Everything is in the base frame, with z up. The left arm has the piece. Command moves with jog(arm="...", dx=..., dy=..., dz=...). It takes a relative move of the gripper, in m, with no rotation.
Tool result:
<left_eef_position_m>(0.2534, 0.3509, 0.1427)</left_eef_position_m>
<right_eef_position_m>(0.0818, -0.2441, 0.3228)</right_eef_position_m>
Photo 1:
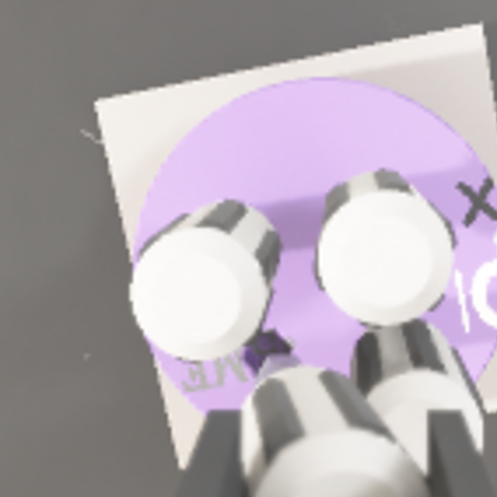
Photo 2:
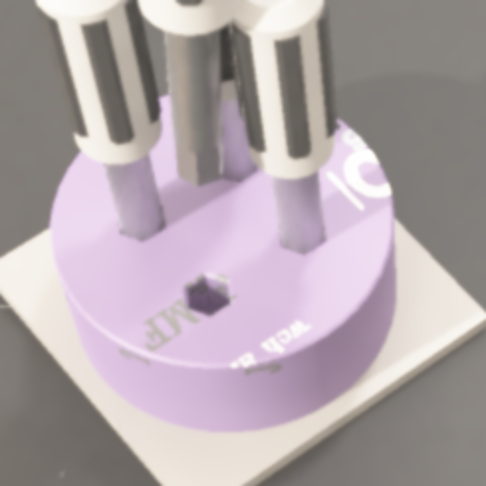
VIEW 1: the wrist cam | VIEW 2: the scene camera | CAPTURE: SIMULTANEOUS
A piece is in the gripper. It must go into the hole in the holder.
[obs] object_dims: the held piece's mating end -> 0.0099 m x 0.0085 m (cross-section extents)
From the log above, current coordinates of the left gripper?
(0.2534, 0.3509, 0.1427)
